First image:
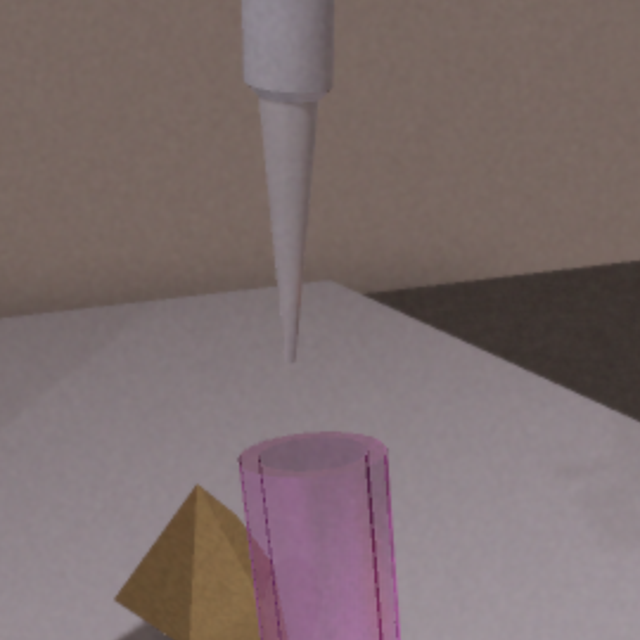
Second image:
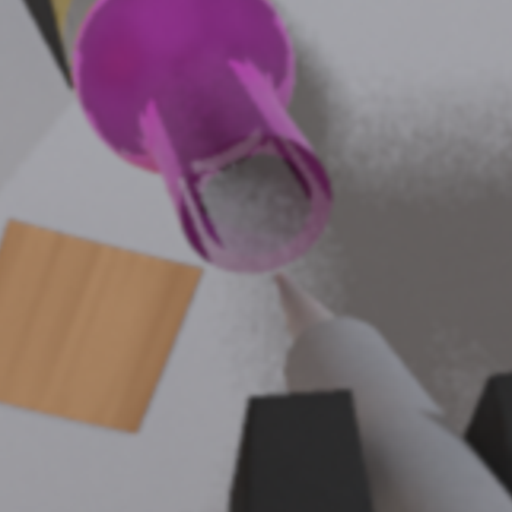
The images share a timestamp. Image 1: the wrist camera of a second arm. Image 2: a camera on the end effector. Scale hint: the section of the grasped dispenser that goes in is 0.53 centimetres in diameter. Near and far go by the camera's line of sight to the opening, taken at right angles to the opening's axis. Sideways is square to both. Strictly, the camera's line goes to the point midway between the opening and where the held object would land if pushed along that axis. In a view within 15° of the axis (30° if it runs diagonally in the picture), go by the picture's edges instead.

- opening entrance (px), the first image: [313, 453]
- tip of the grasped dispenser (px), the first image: [290, 361]
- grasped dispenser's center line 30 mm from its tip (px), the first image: [288, 32]
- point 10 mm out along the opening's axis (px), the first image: [303, 353]
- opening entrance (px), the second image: [256, 205]
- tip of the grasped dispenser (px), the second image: [280, 277]
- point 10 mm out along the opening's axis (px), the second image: [278, 247]
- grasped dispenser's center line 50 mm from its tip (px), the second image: [418, 494]
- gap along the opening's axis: 8.5 mm
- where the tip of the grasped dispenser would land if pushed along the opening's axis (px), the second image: [261, 241]
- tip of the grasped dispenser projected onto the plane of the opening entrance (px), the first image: [298, 443]
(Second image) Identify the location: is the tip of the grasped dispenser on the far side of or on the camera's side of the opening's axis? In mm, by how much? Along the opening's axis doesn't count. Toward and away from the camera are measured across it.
far side, 3.7 mm
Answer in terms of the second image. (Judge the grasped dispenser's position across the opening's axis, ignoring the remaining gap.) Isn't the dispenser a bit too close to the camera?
No
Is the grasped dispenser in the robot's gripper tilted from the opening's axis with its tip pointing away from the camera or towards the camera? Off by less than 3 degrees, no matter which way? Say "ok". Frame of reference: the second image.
away
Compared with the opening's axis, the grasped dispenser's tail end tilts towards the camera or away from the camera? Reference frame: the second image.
towards
